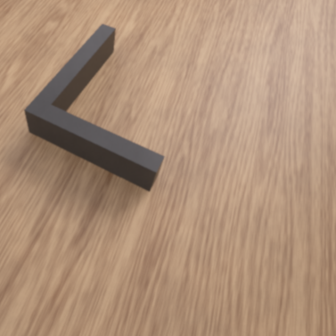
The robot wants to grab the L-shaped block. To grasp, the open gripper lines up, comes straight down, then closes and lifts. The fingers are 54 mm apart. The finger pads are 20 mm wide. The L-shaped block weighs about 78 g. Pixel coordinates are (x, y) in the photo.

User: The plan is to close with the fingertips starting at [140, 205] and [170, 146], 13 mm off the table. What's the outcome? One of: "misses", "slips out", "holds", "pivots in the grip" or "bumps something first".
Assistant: holds
